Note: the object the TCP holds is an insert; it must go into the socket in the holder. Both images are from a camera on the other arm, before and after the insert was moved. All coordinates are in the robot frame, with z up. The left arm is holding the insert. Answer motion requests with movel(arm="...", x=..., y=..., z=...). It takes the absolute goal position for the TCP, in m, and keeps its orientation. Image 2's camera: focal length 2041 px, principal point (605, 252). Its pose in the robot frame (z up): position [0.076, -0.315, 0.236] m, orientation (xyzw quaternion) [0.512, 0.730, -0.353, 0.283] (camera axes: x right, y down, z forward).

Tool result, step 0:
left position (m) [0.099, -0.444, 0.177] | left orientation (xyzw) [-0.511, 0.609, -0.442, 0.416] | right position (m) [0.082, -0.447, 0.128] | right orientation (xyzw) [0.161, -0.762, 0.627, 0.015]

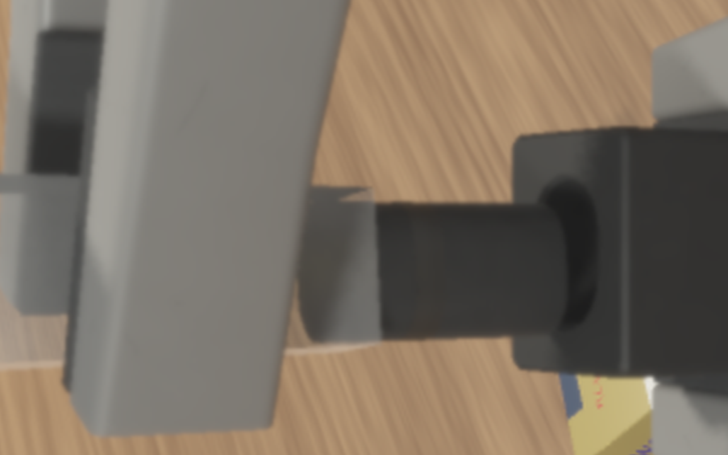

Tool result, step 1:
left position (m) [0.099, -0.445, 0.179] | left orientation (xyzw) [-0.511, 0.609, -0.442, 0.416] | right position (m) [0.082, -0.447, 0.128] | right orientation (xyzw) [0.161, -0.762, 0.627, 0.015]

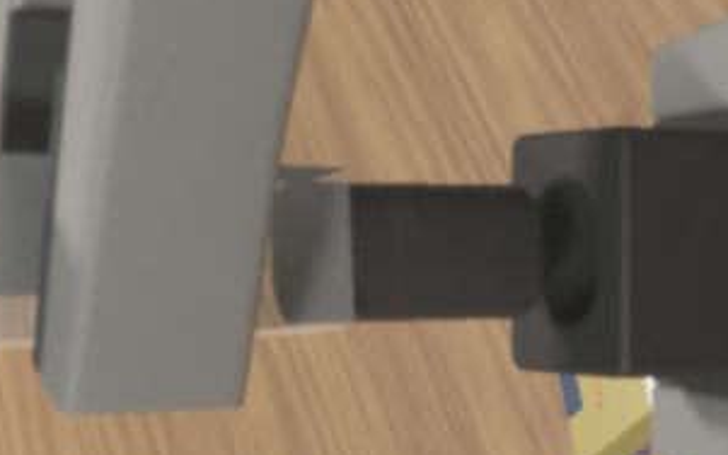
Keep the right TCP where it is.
movel(arm="right", x=0.082, y=-0.447, z=0.128)
